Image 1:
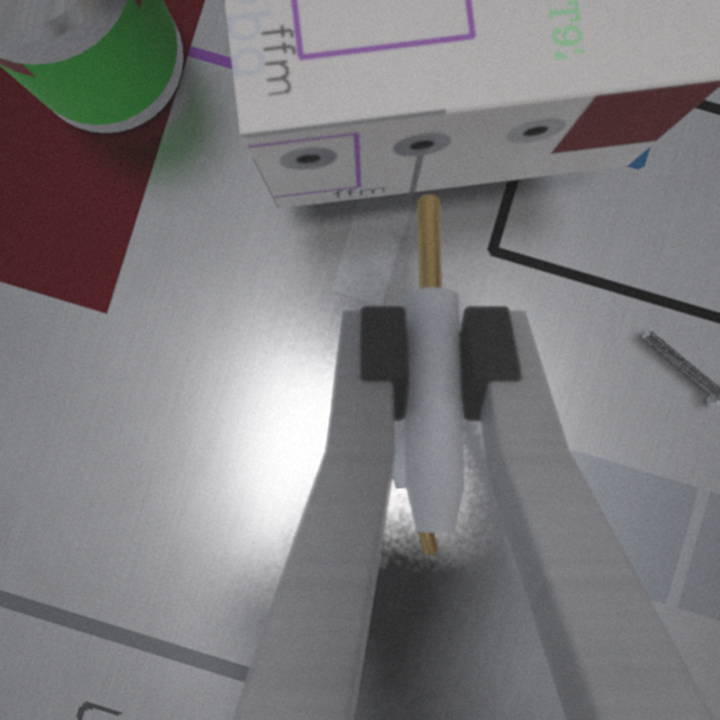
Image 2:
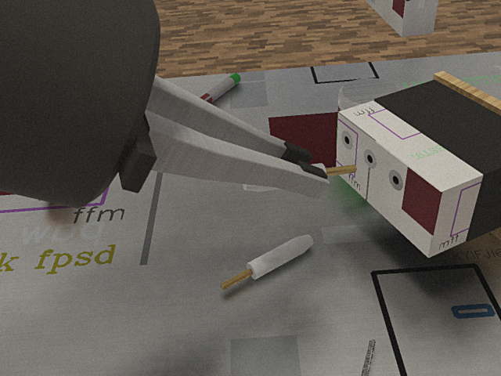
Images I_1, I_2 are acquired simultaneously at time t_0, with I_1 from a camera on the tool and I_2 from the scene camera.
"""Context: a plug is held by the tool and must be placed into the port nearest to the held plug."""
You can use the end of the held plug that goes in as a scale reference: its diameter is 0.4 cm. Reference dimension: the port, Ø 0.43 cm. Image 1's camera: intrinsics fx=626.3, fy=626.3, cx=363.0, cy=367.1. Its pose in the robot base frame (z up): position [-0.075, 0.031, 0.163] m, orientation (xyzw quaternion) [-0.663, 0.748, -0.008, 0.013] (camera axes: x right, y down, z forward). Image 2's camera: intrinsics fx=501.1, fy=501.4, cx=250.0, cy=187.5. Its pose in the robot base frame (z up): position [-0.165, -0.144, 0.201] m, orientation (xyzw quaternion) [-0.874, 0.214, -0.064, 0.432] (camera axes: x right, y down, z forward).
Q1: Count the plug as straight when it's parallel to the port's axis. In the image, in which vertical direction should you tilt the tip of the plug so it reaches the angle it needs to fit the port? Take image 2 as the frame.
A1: Up
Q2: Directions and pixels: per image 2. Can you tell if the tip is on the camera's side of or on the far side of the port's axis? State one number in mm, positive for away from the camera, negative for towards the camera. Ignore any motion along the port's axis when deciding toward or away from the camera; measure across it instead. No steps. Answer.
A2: +1
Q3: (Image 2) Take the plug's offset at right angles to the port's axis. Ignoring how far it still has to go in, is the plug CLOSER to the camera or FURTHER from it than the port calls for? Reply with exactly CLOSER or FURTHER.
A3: FURTHER
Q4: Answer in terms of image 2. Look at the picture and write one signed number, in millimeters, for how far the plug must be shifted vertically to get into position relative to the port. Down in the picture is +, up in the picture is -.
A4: -2 mm
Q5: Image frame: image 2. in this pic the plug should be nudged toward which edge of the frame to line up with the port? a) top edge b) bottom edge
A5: a
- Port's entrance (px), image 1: (421, 145)
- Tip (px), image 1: (428, 197)
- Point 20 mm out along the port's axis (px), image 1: (436, 258)
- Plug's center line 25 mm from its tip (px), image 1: (431, 335)
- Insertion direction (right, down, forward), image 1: [-0.12, -0.99, 0.03]
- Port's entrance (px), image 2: (370, 159)
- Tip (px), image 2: (355, 168)
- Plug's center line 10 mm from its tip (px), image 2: (337, 170)
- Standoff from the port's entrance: 9 mm
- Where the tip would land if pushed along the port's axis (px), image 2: (370, 163)
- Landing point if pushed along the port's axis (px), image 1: (422, 149)
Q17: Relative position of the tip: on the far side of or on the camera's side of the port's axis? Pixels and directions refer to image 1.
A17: Far side
